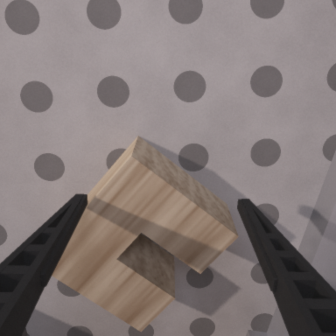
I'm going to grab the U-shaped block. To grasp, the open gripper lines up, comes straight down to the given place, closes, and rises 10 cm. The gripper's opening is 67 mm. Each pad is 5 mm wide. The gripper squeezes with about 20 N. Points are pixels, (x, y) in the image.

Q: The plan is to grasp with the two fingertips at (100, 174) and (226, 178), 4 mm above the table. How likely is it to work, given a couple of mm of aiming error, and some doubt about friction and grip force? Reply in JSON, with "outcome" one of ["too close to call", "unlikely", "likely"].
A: {"outcome": "unlikely"}
